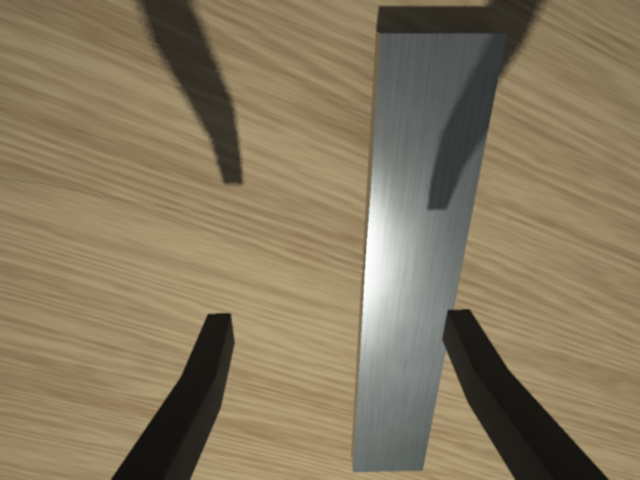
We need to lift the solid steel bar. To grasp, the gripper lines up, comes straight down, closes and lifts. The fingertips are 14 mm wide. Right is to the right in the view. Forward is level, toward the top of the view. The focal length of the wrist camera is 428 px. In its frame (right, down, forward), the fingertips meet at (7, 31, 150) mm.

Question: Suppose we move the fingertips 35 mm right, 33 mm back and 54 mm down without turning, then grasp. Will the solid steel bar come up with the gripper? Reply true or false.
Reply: true
